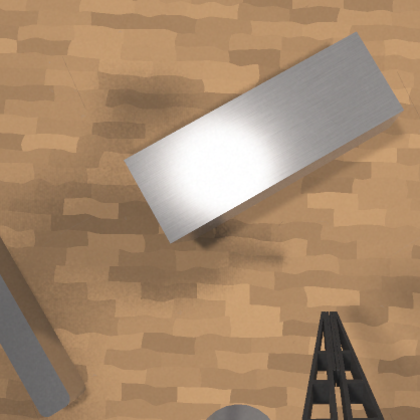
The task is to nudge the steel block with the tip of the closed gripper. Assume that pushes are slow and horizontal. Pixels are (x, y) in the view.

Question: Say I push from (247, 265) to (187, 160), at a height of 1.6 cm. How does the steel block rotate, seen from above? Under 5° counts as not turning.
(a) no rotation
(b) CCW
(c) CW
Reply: c
